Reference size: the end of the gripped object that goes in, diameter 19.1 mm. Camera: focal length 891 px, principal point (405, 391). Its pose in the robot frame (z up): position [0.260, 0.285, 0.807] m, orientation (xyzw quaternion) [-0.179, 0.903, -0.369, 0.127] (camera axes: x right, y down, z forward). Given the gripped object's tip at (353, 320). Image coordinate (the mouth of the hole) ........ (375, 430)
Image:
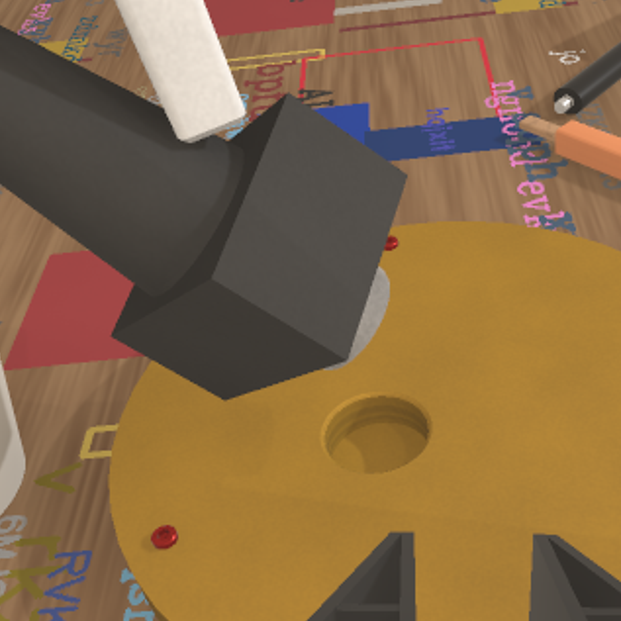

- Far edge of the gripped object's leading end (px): (349, 288)
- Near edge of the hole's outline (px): (382, 469)
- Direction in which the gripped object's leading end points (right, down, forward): [0.74, 0.44, 0.50]
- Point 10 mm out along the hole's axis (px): (369, 394)
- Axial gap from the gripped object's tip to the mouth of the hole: 34 mm
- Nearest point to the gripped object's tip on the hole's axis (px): (351, 294)
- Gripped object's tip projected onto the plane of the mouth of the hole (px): (378, 456)
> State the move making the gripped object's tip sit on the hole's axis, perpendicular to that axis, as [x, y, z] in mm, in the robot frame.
[3.4, -6.0, 0.0]
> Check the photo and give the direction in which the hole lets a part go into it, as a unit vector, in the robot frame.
[0.00, 0.00, -1.00]
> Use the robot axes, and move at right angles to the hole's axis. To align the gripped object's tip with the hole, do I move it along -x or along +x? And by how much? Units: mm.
3 mm +x
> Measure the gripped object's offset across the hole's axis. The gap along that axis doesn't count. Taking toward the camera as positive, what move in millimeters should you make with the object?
-7 mm
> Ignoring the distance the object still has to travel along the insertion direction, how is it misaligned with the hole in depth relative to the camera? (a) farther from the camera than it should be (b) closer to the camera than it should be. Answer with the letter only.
b
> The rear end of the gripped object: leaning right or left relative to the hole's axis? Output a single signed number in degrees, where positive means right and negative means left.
-42
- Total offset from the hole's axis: 7 mm
